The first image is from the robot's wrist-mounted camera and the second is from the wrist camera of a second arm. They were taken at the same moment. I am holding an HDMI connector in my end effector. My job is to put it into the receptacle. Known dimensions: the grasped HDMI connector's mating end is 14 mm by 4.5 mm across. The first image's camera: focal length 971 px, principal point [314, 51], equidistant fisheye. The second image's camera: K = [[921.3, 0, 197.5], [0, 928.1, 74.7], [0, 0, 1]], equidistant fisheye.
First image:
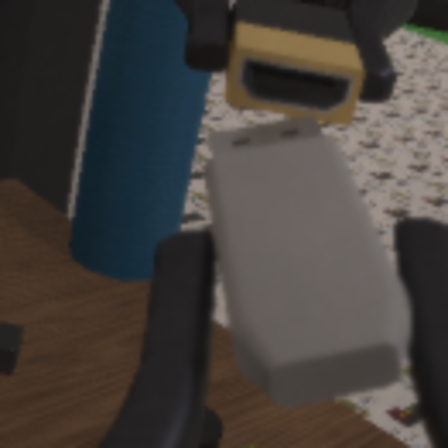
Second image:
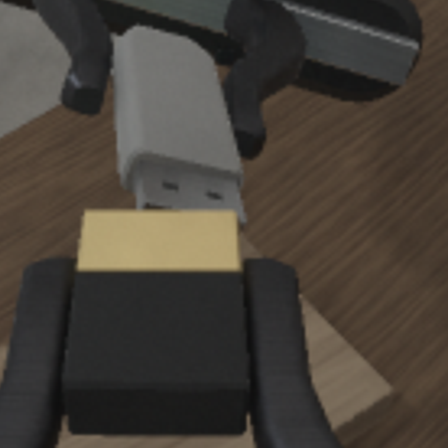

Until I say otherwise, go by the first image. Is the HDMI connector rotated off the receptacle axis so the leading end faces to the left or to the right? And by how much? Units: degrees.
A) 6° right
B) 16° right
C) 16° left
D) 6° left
D
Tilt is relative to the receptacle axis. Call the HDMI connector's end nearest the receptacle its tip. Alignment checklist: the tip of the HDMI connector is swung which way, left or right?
left
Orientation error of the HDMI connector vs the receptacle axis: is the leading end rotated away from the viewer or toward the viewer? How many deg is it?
Toward, 2°
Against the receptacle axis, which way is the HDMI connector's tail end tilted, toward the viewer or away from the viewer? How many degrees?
Away, 2°
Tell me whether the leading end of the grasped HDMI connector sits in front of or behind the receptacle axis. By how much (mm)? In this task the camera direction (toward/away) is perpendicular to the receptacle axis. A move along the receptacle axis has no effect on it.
Behind, 3.3 mm
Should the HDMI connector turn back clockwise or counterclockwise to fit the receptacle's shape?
clockwise
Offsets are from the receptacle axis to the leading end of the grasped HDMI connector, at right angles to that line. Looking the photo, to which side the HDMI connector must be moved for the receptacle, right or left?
Right
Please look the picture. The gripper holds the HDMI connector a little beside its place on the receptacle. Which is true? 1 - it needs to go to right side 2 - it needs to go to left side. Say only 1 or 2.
1
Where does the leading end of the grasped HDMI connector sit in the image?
[263, 138]
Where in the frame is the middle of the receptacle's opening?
[294, 87]
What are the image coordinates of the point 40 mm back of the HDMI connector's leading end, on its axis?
[320, 326]
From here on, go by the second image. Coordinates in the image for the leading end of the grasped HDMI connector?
[190, 225]
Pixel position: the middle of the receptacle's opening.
[161, 238]
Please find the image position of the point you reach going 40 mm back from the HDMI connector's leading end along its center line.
[163, 66]
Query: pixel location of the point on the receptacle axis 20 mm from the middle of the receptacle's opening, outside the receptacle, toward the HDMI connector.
[164, 142]
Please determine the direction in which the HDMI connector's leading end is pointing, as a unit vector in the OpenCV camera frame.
[0.12, 0.51, -0.85]
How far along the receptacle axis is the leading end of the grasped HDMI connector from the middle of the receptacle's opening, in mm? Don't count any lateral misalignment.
8.0 mm
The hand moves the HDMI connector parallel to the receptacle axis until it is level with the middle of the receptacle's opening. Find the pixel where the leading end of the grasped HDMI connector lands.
[190, 267]
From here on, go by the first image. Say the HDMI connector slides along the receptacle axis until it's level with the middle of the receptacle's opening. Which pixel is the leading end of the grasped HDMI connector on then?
[262, 113]
